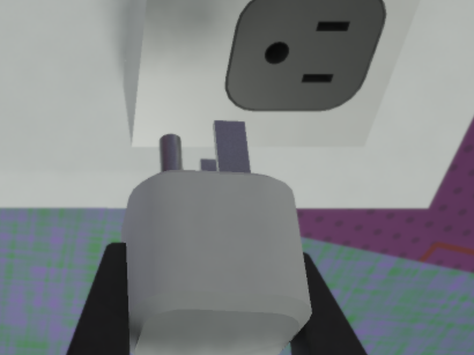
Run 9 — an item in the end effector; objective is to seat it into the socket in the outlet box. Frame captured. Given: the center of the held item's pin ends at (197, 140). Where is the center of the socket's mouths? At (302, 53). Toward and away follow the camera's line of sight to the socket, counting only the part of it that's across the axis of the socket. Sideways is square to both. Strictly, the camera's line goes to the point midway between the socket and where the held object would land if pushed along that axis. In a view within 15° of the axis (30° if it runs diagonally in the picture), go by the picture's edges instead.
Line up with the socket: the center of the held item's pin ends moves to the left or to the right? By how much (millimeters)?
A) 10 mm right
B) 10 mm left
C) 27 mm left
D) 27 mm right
D

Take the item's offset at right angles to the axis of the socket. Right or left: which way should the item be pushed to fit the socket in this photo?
It should be pushed to the right.

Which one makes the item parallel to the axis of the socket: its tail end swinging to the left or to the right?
Right

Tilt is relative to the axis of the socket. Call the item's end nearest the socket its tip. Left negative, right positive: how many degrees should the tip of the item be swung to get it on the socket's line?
-10°

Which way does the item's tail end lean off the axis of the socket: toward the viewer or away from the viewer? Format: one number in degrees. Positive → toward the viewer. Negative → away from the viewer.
-14

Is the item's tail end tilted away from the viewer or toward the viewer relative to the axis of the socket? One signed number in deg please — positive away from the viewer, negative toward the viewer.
14

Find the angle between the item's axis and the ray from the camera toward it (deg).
51°

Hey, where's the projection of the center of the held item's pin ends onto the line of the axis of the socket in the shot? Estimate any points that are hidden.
(330, 107)

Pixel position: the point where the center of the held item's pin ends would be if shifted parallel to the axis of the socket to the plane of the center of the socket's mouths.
(182, 84)

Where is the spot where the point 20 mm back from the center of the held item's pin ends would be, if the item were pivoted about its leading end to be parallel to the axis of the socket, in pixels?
(212, 199)
